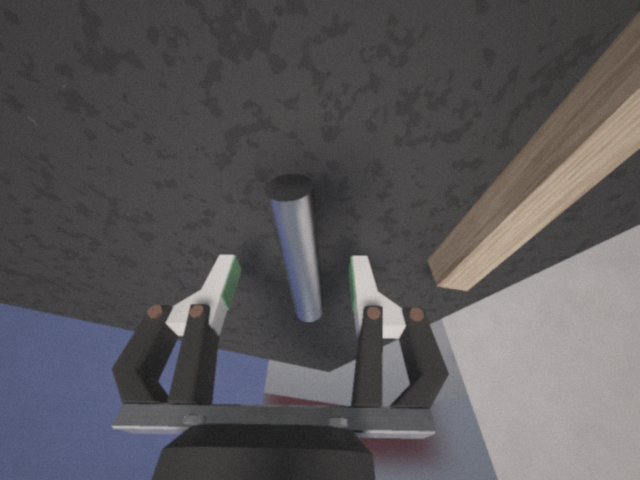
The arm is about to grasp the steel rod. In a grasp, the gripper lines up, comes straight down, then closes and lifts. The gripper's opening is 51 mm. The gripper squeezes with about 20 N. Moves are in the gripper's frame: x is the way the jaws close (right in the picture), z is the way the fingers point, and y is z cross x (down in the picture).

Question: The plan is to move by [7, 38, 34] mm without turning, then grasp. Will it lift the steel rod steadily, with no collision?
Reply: Yes

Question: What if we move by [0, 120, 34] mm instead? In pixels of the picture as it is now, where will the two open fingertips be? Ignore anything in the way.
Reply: [280, 317] and [336, 318]

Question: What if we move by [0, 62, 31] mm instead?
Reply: [269, 282] and [339, 283]
